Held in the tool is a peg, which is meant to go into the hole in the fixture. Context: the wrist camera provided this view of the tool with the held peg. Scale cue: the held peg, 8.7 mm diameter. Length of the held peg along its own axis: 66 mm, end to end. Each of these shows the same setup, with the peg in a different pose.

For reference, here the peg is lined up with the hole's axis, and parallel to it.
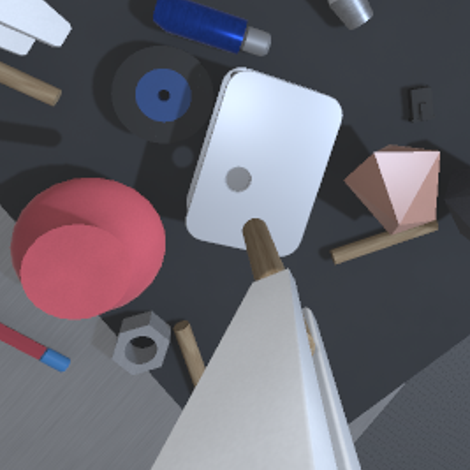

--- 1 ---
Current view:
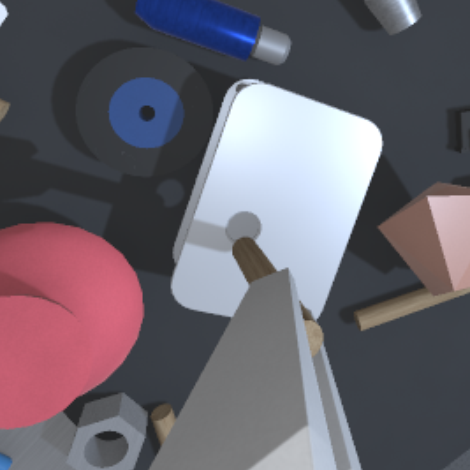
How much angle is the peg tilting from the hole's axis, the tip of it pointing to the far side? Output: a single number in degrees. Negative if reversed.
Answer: 5
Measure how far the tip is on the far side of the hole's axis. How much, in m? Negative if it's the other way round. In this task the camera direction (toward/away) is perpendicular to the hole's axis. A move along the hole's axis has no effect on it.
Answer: 0.005
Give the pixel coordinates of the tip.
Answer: x=244, y=249
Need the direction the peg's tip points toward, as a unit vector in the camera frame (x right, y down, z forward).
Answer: [-0.32, -0.06, 0.95]

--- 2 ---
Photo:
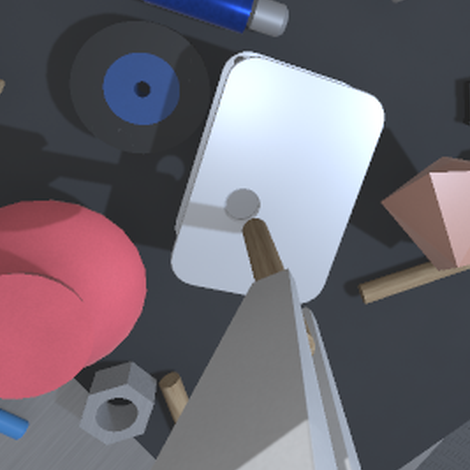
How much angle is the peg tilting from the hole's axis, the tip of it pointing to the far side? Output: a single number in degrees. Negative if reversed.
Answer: 2
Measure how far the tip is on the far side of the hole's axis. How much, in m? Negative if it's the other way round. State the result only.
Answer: 0.008
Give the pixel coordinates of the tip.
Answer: x=254, y=230
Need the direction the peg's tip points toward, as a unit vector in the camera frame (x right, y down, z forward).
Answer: [-0.24, -0.19, 0.95]

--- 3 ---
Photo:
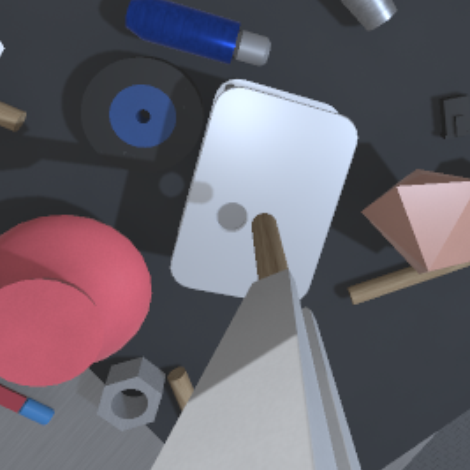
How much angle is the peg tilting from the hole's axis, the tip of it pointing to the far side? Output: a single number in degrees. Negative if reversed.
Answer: 0
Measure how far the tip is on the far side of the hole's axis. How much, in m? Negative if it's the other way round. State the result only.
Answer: -0.006
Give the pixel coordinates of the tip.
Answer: x=264, y=225
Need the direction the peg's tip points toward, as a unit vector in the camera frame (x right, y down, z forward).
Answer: [-0.17, -0.22, 0.96]
